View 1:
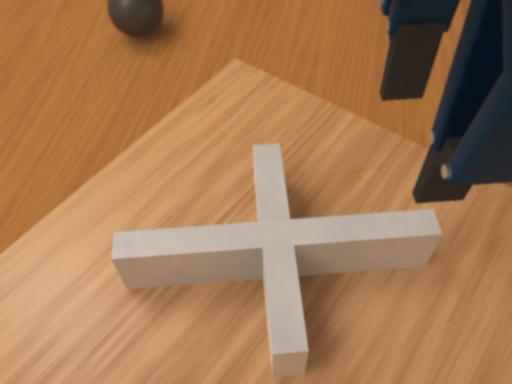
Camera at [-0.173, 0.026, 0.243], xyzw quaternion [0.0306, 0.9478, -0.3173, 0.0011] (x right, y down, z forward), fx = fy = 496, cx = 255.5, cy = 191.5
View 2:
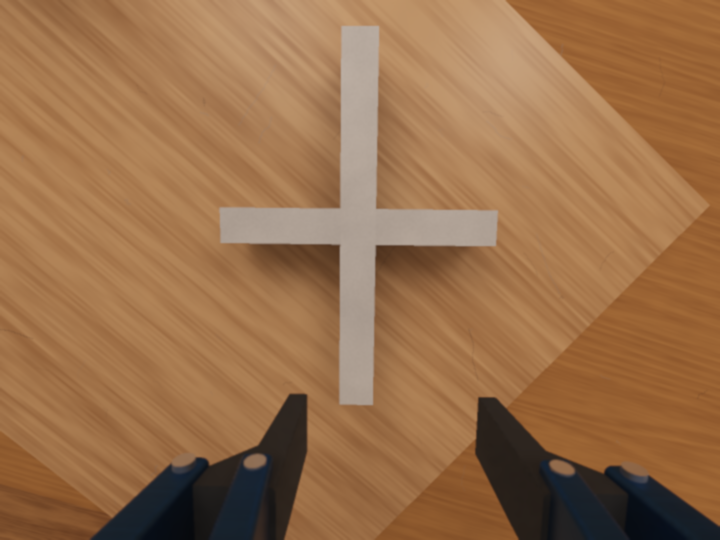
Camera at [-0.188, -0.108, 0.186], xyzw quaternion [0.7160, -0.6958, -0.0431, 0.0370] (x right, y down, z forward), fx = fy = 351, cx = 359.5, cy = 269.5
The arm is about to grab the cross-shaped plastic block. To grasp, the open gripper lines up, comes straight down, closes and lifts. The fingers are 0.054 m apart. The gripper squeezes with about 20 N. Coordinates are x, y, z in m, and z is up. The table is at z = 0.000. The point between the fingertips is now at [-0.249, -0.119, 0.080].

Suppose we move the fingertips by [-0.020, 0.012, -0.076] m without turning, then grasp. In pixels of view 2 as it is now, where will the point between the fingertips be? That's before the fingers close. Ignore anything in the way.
[357, 382]

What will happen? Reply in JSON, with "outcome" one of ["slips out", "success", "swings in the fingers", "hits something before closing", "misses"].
{"outcome": "success"}

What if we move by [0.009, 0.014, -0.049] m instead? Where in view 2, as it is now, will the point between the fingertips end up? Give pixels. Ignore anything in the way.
[353, 345]

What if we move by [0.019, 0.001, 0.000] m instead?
[391, 367]

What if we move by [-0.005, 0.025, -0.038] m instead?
[327, 385]

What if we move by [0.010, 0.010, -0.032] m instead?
[362, 358]

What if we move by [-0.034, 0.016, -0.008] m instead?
[341, 500]

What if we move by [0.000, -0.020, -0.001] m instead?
[454, 425]

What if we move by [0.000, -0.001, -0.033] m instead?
[387, 380]
